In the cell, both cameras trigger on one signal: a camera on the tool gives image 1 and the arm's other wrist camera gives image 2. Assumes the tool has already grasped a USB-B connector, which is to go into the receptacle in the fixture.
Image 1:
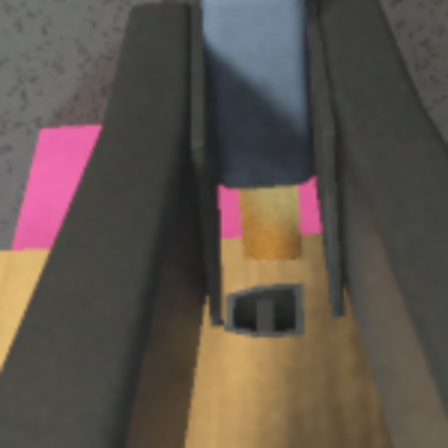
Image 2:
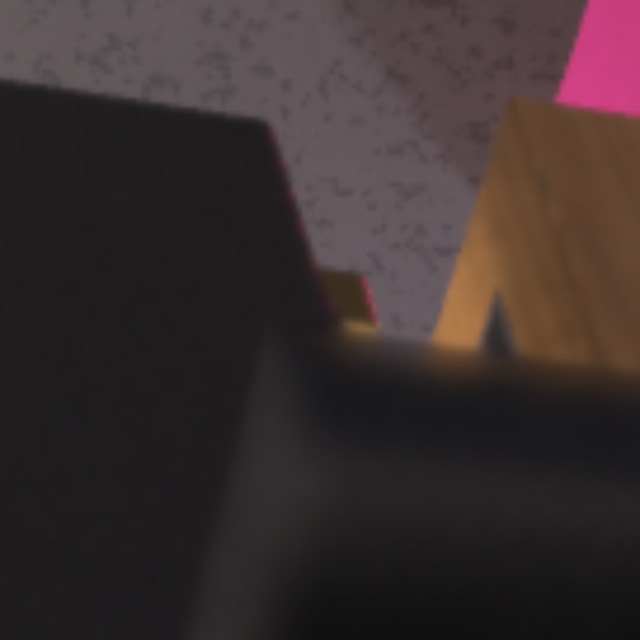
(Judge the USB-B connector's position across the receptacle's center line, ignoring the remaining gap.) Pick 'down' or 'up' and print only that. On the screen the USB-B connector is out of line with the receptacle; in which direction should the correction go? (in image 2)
down
